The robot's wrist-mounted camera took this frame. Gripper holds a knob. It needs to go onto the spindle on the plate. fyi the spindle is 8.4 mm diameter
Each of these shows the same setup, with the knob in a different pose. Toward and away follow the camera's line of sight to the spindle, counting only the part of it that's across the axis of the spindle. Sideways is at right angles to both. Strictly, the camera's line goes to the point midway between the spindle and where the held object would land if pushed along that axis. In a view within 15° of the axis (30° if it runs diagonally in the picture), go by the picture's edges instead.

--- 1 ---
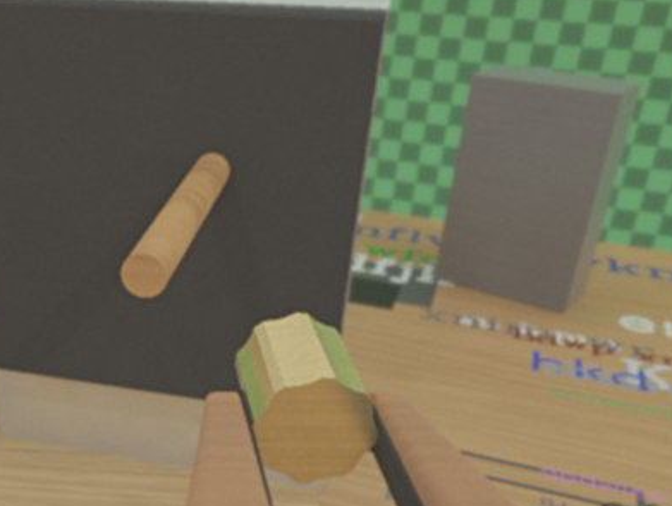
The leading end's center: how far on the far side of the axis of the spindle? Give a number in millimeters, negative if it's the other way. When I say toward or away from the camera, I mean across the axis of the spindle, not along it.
-12.3
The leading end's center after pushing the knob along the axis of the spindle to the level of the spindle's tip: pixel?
(309, 278)

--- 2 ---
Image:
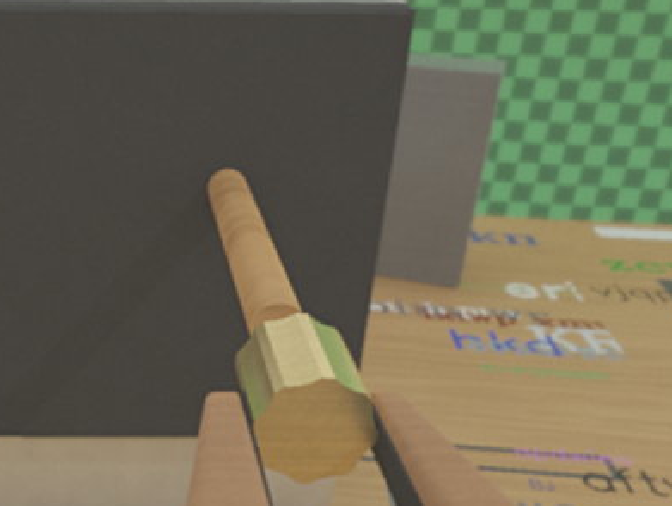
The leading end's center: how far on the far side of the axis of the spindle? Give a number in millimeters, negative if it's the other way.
0.0
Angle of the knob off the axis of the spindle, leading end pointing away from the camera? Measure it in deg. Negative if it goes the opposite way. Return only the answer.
0
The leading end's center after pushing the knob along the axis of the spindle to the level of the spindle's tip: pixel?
(278, 328)
